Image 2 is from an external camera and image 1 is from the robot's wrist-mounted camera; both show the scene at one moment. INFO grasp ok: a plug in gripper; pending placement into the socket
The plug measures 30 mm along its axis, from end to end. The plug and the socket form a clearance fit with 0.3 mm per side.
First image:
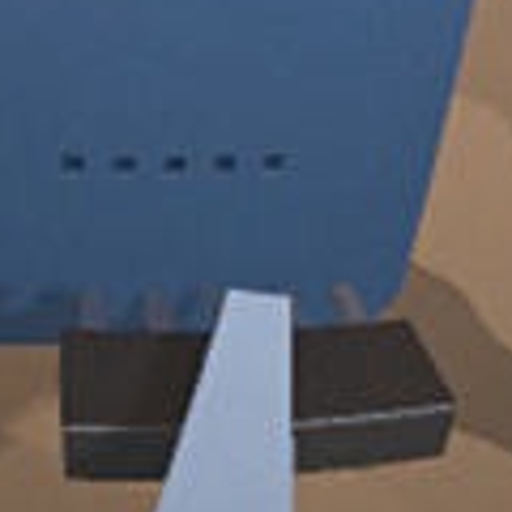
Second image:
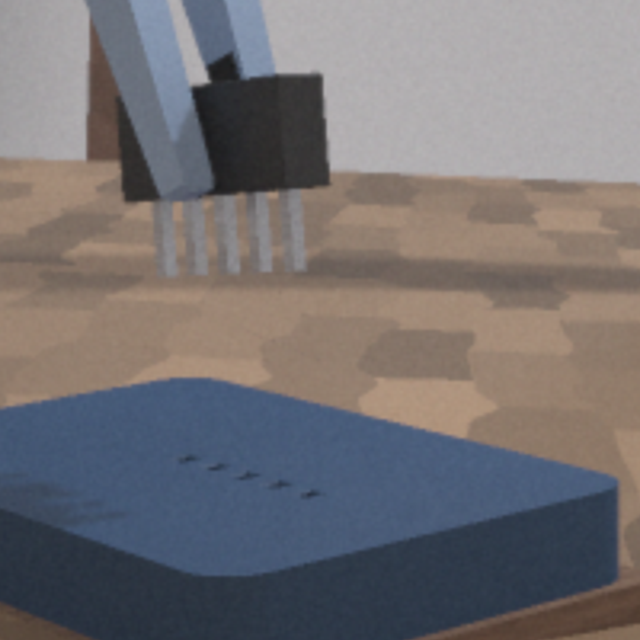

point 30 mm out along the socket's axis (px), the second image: (239, 289)
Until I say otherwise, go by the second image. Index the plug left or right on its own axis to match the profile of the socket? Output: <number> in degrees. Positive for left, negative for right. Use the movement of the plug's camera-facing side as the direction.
2.7
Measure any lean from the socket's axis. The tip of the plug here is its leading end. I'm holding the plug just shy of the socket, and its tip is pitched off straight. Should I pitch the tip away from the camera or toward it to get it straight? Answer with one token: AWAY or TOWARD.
AWAY
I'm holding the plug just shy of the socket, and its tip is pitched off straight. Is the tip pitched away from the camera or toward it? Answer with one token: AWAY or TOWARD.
TOWARD
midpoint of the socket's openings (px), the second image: (244, 475)
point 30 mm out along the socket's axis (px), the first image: (233, 285)
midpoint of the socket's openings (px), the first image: (175, 167)
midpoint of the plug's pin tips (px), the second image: (229, 273)
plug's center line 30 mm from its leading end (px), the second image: (215, 85)
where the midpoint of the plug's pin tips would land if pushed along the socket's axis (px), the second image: (234, 472)
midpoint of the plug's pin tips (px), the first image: (218, 296)
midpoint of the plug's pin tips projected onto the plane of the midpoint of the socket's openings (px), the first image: (158, 167)
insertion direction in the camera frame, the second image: [0.03, 0.99, 0.11]
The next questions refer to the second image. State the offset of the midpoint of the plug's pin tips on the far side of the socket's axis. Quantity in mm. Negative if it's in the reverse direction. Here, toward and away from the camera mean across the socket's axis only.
2
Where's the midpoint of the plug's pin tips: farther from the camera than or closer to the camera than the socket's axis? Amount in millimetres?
farther, 2 mm
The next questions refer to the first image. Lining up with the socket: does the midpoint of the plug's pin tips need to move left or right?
right
